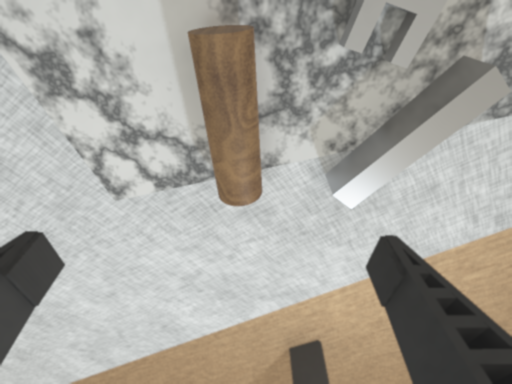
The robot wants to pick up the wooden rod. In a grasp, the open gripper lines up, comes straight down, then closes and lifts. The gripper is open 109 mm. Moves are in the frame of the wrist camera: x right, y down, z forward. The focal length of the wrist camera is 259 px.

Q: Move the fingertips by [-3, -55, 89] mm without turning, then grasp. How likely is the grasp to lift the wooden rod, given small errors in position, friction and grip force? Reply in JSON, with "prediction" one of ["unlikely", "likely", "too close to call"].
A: {"prediction": "unlikely"}
